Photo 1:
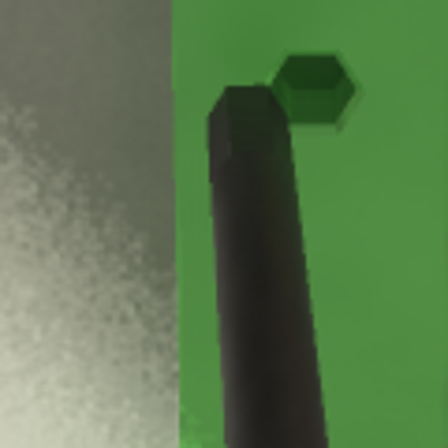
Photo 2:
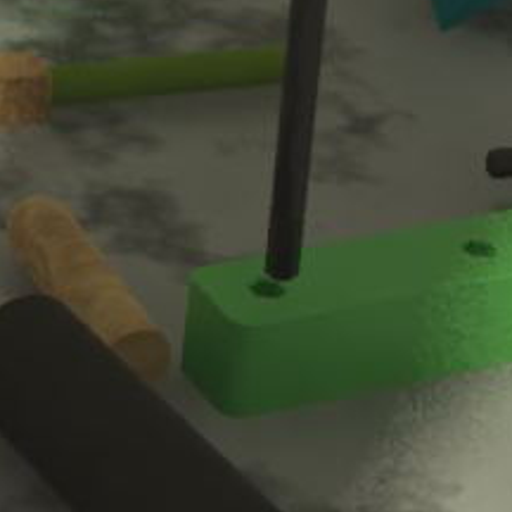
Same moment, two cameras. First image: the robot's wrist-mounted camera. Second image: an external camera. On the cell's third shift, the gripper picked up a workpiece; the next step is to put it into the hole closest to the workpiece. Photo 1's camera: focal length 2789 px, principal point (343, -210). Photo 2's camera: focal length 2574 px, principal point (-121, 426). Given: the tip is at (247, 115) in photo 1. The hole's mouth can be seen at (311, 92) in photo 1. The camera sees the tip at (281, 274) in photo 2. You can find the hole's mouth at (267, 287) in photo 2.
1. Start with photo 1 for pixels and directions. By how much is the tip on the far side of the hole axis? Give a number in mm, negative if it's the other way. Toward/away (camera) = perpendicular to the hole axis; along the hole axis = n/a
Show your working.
Photo 1: tip at (247, 115), hole at (311, 92)
Photo 2: tip at (281, 274), hole at (267, 287)
Let g be the gap along the axis, d the offset away from photo 1's camera, and s the offset to the right in photo 1
s ≈ -3.9 mm
In photo 1 it looks 1.5 mm out along the axis: 0.41 g + 0.91 d + 0.02 s = 1.5
In photo 2 it looks 2.0 mm out along the axis: 0.86 g + 0.25 d + 0.44 s = 2.0
Solving: g = 4.4 mm, d = -0.2 mm
So: -0.2
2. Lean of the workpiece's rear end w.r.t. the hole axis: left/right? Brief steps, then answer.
Tip at (247, 115)
30 mm back along its center line: (269, 366)
If it were straight, that would be at (227, 362)
The difference has a component of 42.1 px right
At about 19.64 px/mm, that's 42.1 / 19.64 = 2.1 mm
Its rear end leans asin(2.1 / 30) = 4° that way, so its tip points left
So: Right
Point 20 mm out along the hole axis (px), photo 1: (308, 240)
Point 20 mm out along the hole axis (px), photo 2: (283, 166)
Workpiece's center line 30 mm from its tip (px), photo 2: (300, 82)
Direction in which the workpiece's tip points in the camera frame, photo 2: [-0.01, 0.87, 0.50]
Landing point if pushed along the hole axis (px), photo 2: (277, 300)
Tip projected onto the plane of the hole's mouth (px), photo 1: (249, 86)
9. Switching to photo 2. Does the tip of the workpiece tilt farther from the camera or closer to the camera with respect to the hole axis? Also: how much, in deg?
Closer, 4 deg
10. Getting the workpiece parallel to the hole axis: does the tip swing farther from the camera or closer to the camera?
Farther
